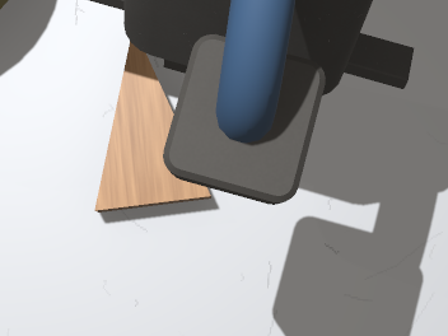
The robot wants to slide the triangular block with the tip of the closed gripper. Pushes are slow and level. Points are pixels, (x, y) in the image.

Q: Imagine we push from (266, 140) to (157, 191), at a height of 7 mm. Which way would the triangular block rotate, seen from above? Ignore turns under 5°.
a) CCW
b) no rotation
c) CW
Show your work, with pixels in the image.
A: In the image, it goes mostly left.
The center of mass is at (147, 144).
The push's line passes below the center of mass.
Pushing left, below the center of mass, turns it clockwise.
Answer: c
